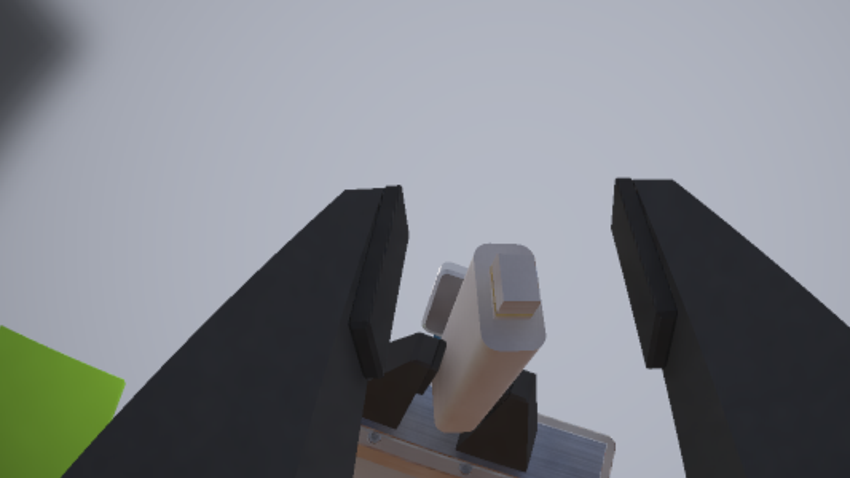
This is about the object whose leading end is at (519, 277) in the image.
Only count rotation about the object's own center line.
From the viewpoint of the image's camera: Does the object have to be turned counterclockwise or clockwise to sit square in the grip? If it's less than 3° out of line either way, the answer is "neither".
Clockwise
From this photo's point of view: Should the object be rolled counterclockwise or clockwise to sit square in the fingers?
Clockwise
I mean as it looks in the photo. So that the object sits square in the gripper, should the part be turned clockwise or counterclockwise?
Clockwise
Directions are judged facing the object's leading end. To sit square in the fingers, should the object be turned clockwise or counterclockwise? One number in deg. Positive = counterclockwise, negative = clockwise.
-21
